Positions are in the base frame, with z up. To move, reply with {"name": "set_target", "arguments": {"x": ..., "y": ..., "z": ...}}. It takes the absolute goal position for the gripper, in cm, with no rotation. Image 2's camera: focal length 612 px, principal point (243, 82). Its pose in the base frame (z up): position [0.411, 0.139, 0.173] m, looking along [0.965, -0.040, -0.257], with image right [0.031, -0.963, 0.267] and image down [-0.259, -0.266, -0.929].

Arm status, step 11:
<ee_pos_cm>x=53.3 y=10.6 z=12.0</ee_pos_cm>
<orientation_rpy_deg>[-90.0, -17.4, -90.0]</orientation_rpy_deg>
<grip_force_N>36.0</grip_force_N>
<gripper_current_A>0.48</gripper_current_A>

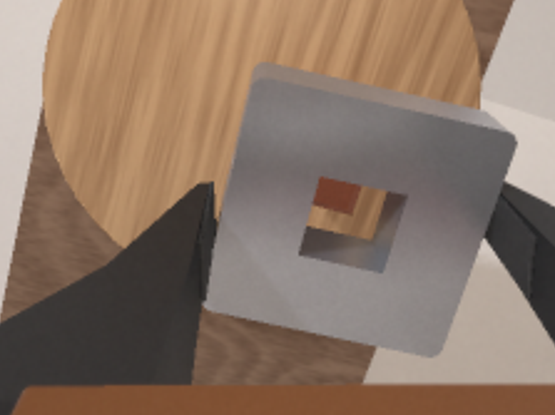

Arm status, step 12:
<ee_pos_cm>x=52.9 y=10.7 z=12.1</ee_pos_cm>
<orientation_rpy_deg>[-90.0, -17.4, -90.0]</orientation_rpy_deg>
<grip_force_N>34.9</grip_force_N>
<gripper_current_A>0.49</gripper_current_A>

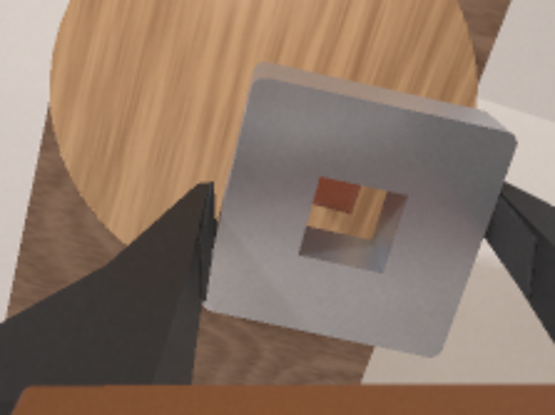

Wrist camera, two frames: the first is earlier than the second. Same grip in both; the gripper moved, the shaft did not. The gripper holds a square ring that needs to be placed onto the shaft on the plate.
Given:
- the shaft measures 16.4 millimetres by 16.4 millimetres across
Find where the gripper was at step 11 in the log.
x=53.3 y=10.6 z=12.0

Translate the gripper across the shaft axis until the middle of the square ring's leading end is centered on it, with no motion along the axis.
{"name": "set_target", "arguments": {"x": 52.9, "y": 10.9, "z": 12.0}}

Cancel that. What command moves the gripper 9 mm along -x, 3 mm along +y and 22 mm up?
{"name": "set_target", "arguments": {"x": 52.0, "y": 11.0, "z": 14.3}}
